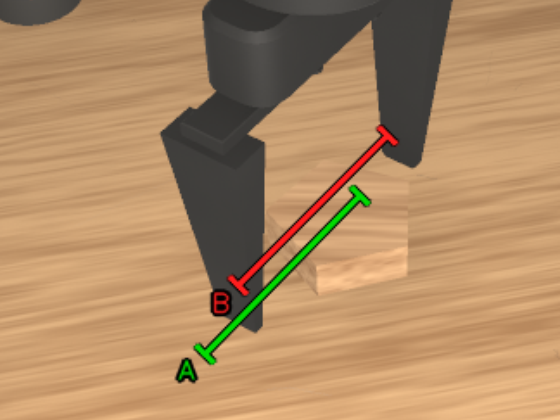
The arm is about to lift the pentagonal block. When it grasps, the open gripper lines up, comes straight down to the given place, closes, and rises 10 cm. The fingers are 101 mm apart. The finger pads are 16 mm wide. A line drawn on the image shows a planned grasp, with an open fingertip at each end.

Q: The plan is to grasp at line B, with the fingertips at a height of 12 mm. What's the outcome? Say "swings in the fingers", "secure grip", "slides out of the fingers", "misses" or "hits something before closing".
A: secure grip
